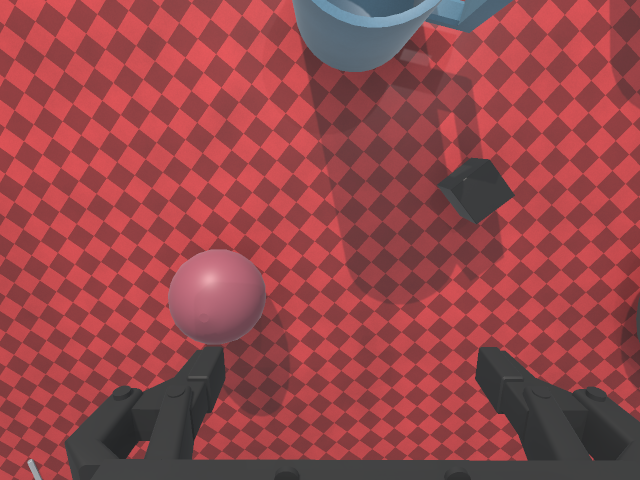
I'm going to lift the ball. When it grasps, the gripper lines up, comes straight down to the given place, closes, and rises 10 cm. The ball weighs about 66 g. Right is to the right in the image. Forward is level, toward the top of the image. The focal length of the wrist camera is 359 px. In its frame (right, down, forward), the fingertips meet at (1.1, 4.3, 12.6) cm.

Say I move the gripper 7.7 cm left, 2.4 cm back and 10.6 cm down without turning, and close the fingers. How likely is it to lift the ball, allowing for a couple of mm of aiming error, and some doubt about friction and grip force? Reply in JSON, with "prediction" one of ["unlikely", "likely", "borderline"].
{"prediction": "likely"}

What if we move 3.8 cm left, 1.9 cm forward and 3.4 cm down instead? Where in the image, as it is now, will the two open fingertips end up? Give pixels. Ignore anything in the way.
(153, 277) and (358, 277)

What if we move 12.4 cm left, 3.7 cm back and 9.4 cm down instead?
(72, 325) and (211, 325)
